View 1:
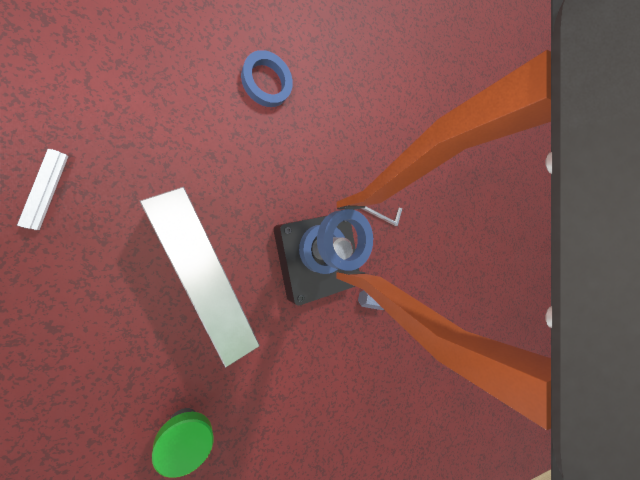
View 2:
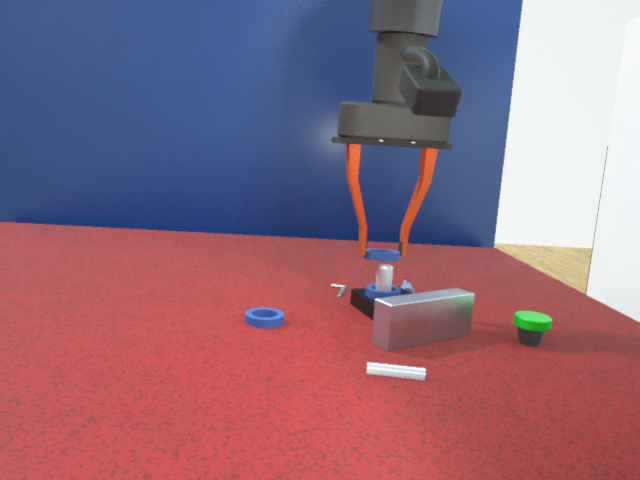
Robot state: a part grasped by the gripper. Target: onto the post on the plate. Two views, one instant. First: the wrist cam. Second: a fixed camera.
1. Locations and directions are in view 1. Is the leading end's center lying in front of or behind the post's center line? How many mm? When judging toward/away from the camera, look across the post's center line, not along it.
in front, 7.5 mm

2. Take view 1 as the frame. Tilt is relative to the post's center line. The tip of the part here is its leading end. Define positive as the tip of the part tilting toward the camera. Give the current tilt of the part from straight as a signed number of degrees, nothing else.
4

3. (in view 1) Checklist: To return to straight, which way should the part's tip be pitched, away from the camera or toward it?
The tip should be pitched 4° away from the camera.

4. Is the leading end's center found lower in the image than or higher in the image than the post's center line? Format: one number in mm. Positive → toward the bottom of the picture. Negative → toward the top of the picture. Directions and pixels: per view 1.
-7.1

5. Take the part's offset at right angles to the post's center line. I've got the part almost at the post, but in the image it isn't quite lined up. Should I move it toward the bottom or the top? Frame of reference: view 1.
bottom
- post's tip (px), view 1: (344, 250)
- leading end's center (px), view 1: (341, 239)
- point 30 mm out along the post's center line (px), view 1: (370, 252)
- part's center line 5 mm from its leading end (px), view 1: (346, 239)
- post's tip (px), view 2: (385, 265)
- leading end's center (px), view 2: (381, 258)
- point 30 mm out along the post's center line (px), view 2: (387, 238)
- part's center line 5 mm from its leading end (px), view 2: (381, 254)
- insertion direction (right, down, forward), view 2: [-0.06, 0.98, 0.17]
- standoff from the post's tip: 8.8 mm
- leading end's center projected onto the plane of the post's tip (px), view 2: (380, 266)
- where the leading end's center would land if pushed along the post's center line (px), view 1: (335, 239)
